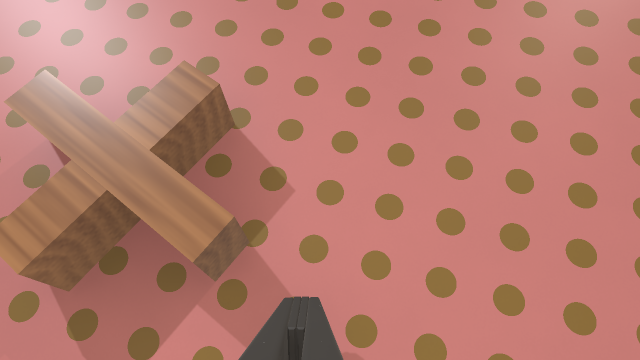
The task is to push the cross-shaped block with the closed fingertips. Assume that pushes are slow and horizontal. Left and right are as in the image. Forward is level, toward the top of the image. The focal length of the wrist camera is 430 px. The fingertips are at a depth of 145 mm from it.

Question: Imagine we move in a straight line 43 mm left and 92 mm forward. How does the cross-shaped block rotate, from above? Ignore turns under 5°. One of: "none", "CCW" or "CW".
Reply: CCW
